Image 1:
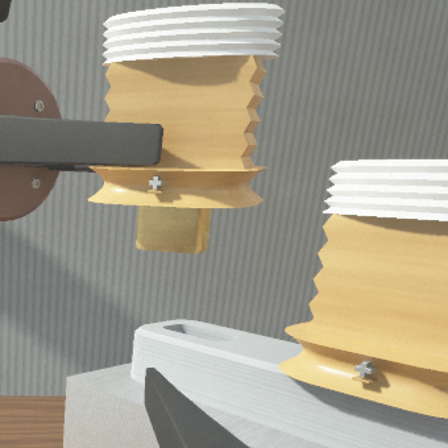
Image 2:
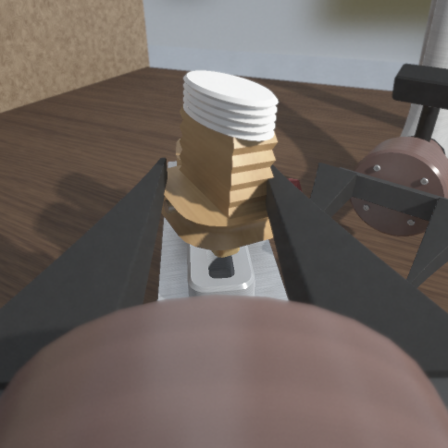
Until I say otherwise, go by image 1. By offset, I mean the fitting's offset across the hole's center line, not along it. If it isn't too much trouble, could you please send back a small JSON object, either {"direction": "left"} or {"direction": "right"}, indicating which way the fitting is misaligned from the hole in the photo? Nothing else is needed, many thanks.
{"direction": "left"}
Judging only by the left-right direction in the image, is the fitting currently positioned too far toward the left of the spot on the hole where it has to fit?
Yes
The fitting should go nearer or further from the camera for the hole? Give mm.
Nearer, 12.5 mm.
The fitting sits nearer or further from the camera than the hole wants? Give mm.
Further, 12.5 mm.
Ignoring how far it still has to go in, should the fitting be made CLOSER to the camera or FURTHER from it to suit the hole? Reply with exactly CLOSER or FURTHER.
CLOSER
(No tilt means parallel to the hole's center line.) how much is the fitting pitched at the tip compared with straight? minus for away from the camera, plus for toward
-4.6°
